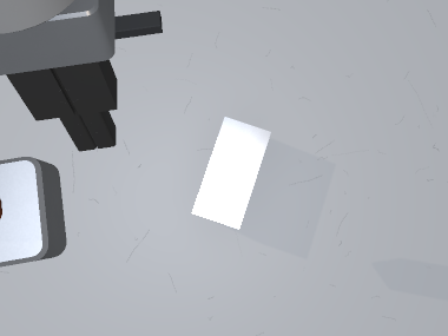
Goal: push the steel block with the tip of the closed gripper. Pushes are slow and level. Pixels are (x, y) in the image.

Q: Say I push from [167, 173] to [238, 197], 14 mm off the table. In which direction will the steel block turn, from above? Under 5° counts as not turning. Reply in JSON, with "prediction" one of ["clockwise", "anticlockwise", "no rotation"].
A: {"prediction": "anticlockwise"}
